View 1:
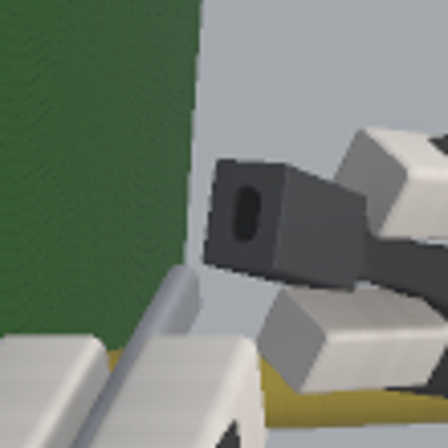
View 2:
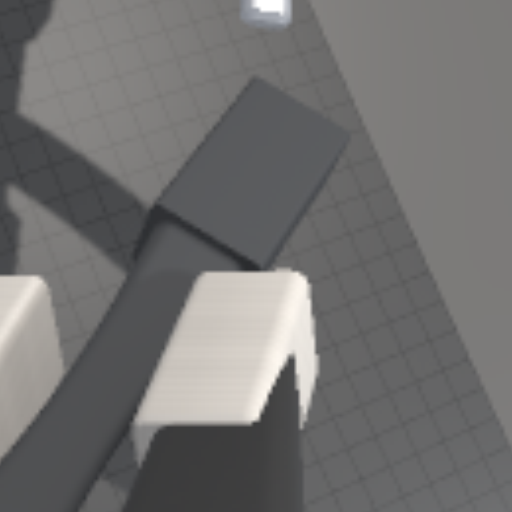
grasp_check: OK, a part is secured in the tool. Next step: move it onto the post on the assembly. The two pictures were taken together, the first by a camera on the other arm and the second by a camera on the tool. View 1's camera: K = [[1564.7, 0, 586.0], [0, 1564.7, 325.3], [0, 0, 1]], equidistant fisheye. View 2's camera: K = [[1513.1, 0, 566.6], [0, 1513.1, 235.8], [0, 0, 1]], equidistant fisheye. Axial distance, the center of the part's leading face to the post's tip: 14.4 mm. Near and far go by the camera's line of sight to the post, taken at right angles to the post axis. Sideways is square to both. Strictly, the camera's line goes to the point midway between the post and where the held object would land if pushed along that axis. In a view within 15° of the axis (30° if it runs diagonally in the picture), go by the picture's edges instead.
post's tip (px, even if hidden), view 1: (186, 287)
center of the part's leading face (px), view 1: (244, 214)
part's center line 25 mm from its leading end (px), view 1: (336, 244)
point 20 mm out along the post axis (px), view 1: (226, 212)
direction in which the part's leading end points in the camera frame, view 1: [-0.25, -0.08, -0.96]
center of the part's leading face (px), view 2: (289, 131)
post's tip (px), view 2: (265, 24)
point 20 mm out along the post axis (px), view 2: (259, 190)
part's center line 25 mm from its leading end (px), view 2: (180, 284)
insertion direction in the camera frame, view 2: [-0.06, -0.92, 0.38]
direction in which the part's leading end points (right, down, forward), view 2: [0.28, -0.61, 0.74]
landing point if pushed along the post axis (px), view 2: (292, 13)
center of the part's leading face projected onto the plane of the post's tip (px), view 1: (216, 268)

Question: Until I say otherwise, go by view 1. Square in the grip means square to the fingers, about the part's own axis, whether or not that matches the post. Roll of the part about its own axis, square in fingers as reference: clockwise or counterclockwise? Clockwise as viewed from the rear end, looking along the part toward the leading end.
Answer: clockwise

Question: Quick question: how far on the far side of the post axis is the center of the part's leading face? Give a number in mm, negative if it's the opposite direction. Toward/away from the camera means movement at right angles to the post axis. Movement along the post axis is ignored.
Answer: -3.5

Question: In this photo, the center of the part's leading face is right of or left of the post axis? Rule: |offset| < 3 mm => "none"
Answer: none

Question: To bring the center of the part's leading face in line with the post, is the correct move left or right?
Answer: left

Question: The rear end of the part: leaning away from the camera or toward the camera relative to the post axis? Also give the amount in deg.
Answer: away, 20°

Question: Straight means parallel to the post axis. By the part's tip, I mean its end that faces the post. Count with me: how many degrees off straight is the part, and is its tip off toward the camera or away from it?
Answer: 20 degrees, toward the camera.
